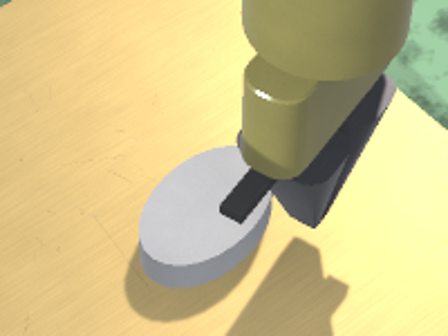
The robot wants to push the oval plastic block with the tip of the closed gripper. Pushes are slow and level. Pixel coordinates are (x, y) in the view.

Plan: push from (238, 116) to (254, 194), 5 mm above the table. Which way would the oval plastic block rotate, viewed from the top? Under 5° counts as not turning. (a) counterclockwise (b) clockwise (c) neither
b
